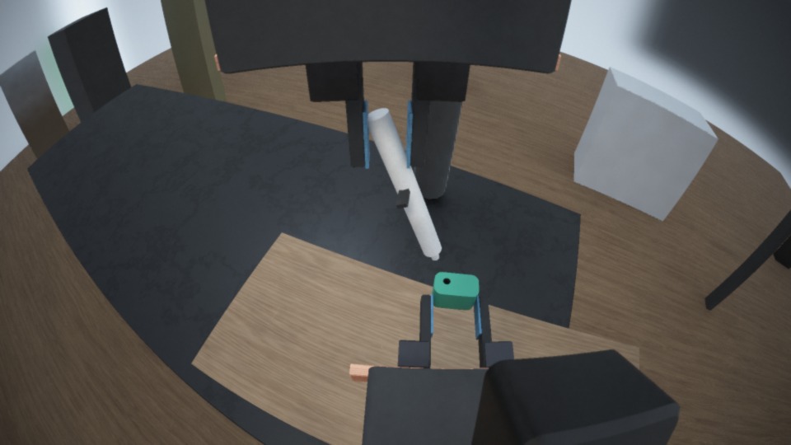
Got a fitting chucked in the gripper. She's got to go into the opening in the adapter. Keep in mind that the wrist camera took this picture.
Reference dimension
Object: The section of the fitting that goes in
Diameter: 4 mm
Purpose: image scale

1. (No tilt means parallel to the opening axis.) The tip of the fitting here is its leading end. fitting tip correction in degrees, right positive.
-21
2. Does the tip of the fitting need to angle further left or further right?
Further left
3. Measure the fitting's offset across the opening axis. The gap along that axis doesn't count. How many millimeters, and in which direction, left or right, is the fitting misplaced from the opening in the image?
8.4 mm, left
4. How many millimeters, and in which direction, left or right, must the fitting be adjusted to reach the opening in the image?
8.4 mm, right
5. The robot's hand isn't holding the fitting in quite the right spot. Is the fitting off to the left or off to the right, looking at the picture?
It's off to the left.
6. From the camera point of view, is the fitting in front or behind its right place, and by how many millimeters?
In front, 2.8 mm
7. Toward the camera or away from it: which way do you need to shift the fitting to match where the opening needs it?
Away
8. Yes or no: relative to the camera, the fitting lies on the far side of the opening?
No
